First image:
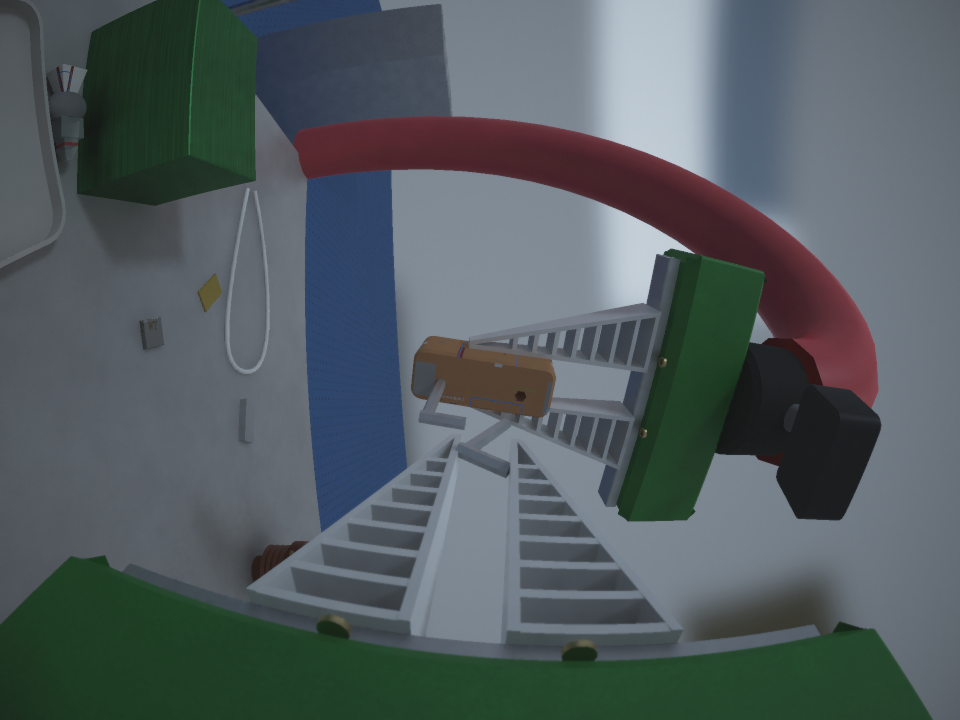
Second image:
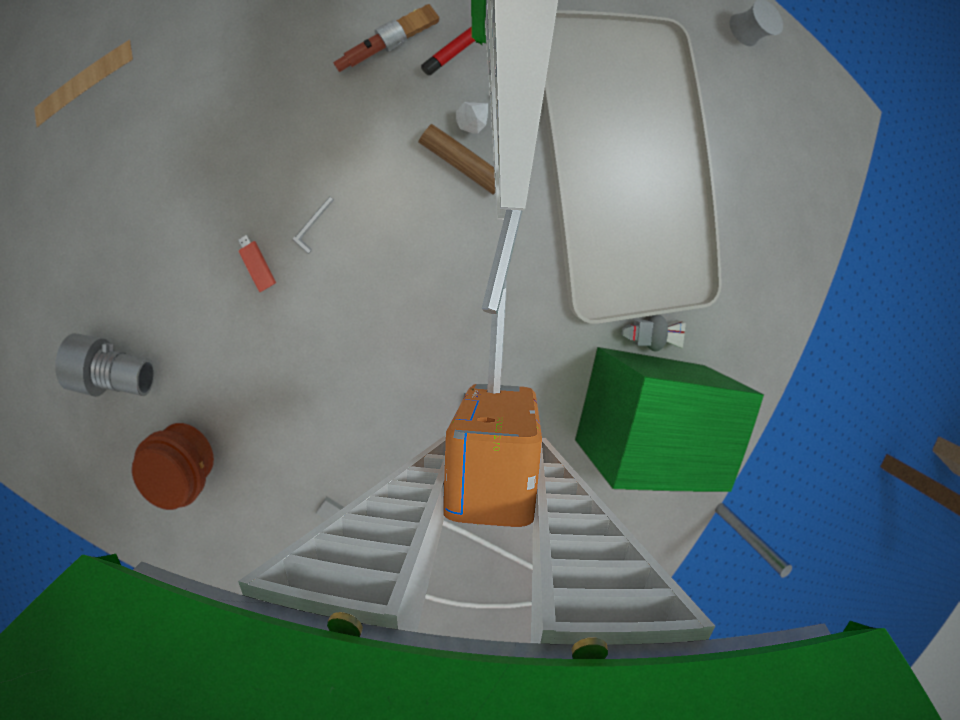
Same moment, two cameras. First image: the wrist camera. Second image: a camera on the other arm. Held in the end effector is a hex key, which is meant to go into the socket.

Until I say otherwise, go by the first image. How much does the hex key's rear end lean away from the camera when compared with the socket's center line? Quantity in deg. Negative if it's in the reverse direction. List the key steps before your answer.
Leading end at [505, 423]
30 mm back along its center line: [475, 444]
If it were straight, that would be at [503, 467]
The difference has a component of 18.9 px toward the camera
At about 3.02 px/mm, that's 18.9 / 3.02 = 6.3 mm
Its rear end leans asin(6.3 / 30) = 12° that way, so its leading end points away from the camera
So: -12
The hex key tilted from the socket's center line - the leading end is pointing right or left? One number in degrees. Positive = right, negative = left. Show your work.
Leading end at [505, 423]
30 mm back along its center line: [475, 444]
If it were straight, that would be at [503, 467]
The difference has a component of 28.7 px left
At about 3.47 px/mm, that's 28.7 / 3.47 = 8.3 mm
Its rear end leans asin(8.3 / 30) = 16° that way, so its leading end points right
So: 16
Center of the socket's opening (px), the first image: [520, 396]
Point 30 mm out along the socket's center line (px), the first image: [521, 428]
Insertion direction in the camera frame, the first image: [0.07, -0.29, 0.95]
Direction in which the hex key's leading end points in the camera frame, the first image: [0.34, -0.08, 0.94]
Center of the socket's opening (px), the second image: [486, 419]
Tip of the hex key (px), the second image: [489, 311]
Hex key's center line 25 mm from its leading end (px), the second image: [511, 220]
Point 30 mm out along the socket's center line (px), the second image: [493, 293]
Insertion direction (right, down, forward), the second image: [-0.05, 0.99, 0.15]
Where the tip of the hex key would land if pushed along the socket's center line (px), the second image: [483, 414]
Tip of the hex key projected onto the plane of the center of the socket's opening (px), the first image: [507, 396]
